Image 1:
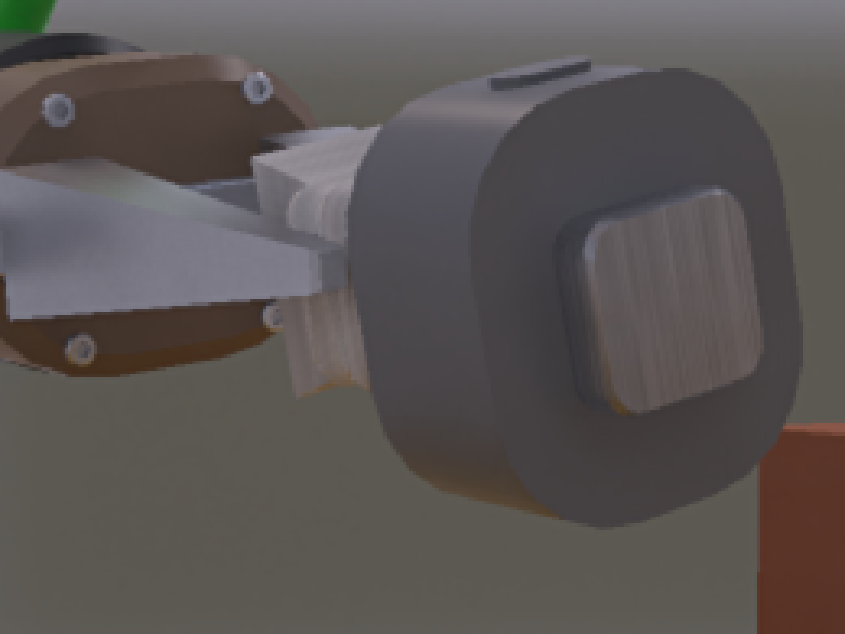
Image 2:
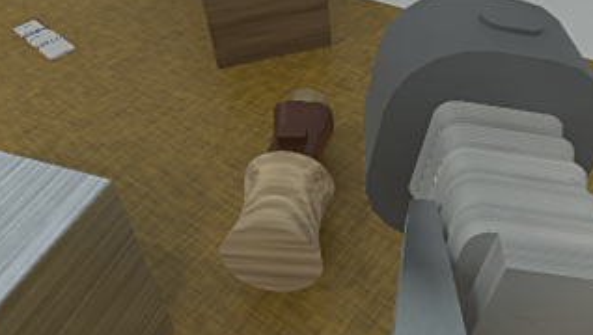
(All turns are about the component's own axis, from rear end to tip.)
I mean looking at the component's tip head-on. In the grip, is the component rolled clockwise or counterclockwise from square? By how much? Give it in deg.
counterclockwise, 6°
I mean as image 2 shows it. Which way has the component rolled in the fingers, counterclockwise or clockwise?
clockwise
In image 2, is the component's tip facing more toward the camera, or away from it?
away
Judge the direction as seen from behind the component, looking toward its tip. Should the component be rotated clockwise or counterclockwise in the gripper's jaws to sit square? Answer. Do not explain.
counterclockwise
